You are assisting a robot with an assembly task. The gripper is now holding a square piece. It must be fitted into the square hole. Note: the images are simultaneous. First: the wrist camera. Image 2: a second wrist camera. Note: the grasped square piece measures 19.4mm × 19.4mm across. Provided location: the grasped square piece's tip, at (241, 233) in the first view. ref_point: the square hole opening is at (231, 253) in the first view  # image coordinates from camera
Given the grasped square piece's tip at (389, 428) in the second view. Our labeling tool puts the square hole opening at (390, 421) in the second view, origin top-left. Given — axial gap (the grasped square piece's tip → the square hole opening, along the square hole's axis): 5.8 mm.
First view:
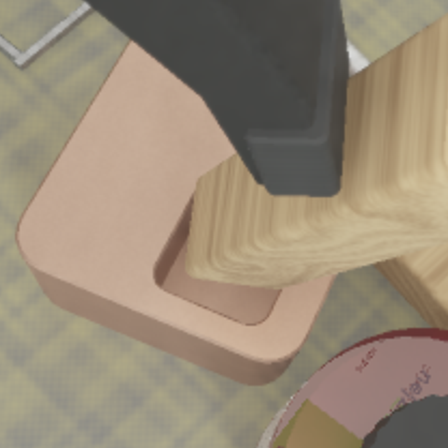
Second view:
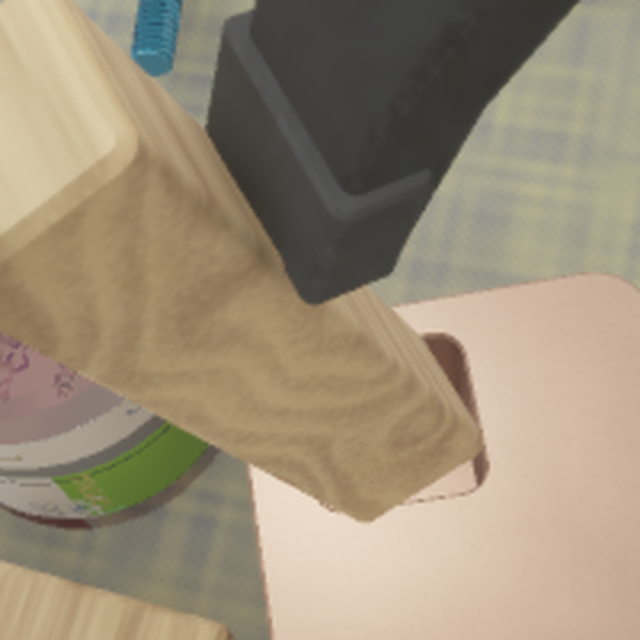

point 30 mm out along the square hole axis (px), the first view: (240, 207)
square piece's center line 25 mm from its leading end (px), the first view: (292, 210)
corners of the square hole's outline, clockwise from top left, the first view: (202, 179), (309, 227), (260, 329), (148, 281)
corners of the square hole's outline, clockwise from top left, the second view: (295, 358), (458, 331), (490, 487), (319, 514)
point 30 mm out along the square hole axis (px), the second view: (381, 337)
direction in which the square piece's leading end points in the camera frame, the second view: [0.47, 0.26, 0.84]
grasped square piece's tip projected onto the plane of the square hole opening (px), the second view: (391, 442)
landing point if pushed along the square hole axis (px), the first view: (239, 241)
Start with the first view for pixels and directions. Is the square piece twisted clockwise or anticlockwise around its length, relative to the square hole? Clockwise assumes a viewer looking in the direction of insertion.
anticlockwise
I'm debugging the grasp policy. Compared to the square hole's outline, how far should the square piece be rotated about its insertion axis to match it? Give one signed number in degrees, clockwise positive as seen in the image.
20°
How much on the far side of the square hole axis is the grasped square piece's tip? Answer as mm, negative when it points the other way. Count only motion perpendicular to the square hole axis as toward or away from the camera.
2.7
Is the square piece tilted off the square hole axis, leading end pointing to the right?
no
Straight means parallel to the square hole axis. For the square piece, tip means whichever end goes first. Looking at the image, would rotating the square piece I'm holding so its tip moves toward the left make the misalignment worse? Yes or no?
Yes
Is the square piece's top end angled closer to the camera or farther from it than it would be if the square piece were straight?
It's angled closer to the camera.
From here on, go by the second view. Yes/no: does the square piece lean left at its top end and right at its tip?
yes
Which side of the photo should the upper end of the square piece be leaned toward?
The right.
